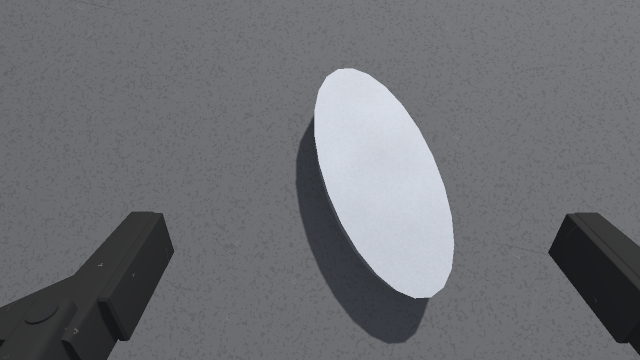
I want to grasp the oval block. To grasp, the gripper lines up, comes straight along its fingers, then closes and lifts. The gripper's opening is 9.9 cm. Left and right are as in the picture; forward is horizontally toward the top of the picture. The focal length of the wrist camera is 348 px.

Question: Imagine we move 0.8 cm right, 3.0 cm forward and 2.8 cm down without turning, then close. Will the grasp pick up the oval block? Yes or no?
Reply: Yes

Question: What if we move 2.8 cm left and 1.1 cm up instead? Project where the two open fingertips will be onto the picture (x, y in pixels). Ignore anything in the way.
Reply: (27, 228) and (463, 229)

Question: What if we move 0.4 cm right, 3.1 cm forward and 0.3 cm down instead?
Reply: (197, 123) and (546, 123)

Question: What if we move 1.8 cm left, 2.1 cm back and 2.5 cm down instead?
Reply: (140, 304) and (457, 306)

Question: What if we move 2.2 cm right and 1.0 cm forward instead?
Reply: (256, 194) and (634, 195)
